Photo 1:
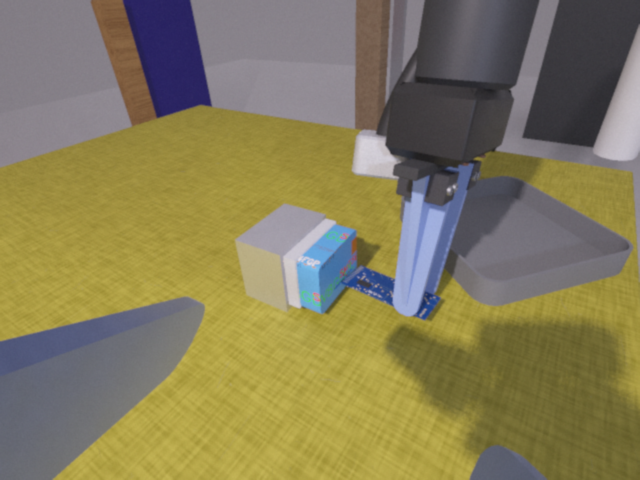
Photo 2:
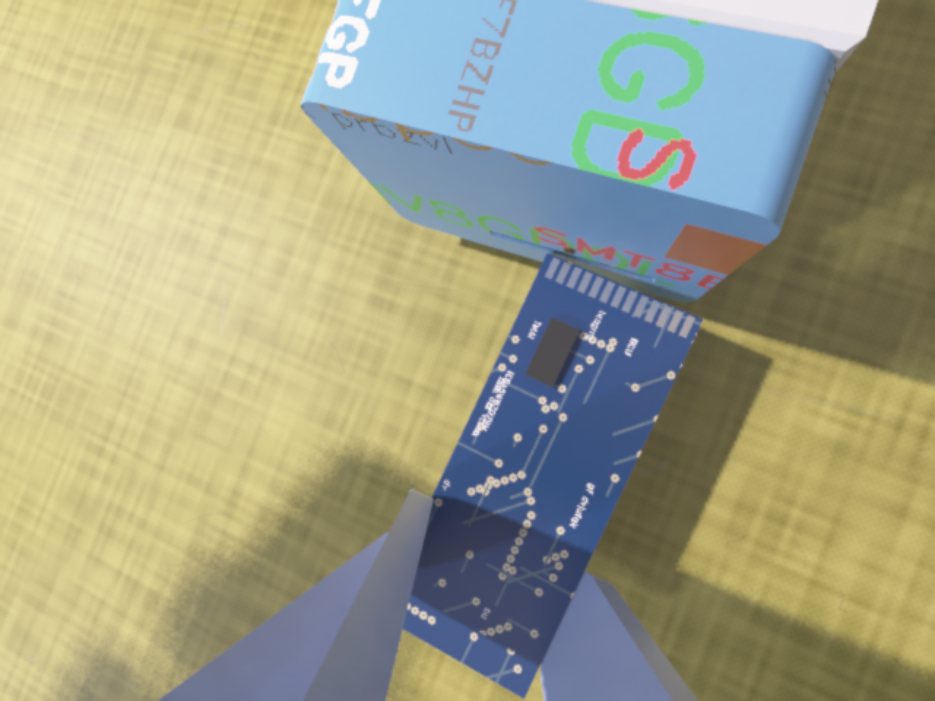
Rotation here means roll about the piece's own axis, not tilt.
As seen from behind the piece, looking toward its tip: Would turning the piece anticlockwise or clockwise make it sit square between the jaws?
clockwise
